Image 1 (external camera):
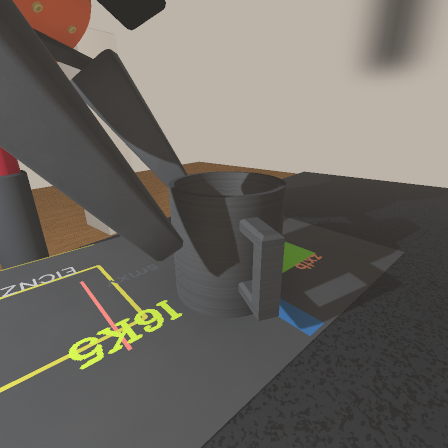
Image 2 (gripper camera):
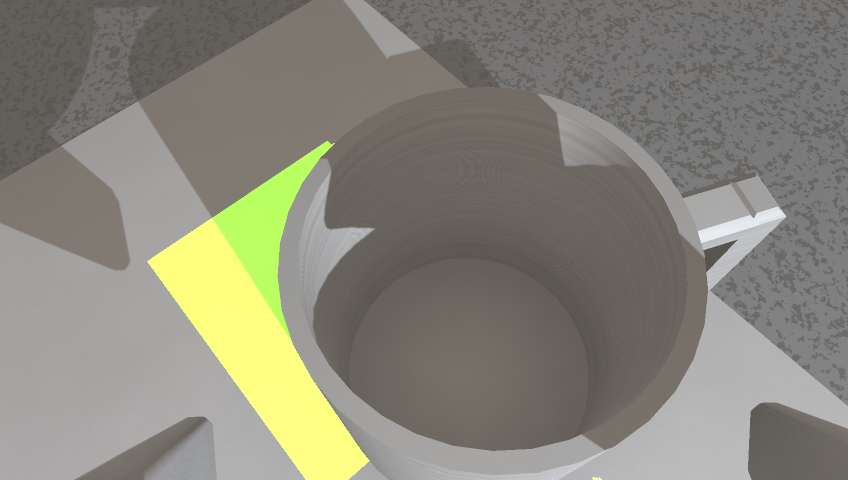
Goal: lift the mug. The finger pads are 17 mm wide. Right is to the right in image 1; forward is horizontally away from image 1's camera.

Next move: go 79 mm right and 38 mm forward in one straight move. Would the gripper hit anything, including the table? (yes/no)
yes
